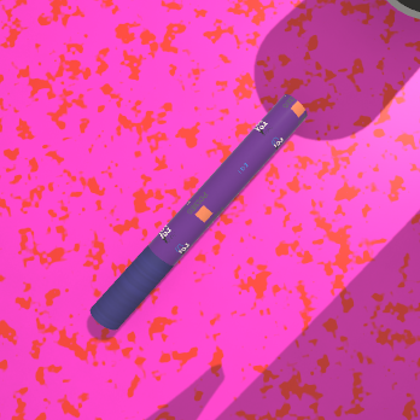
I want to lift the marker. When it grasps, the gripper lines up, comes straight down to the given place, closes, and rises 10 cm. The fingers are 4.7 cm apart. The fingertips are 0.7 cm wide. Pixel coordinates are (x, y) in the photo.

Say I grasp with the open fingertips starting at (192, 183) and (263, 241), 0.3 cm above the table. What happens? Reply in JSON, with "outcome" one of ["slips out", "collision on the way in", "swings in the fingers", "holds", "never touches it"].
{"outcome": "holds"}
